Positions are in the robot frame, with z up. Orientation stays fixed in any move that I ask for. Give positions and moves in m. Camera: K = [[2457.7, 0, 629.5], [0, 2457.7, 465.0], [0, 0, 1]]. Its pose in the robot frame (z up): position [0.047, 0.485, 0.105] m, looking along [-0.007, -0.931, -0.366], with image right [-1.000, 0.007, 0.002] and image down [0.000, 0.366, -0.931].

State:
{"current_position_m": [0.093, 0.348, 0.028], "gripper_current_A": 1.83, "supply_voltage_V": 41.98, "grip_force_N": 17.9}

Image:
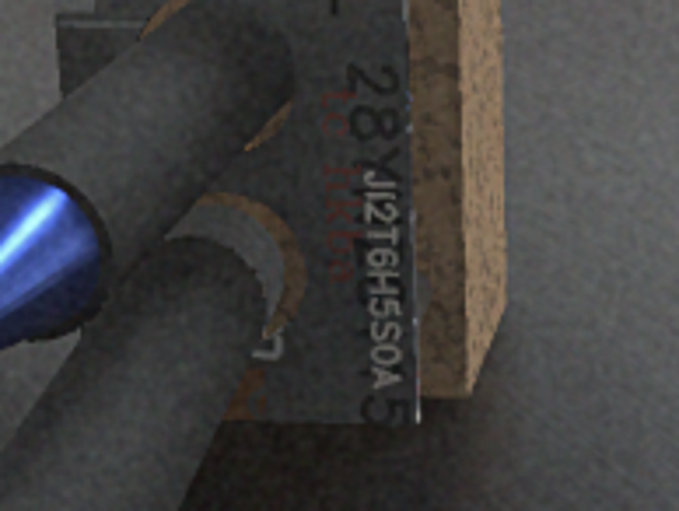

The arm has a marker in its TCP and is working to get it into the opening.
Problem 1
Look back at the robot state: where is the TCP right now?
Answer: [0.093, 0.348, 0.028]
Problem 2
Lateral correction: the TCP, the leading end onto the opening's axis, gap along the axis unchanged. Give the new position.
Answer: [0.093, 0.348, 0.026]
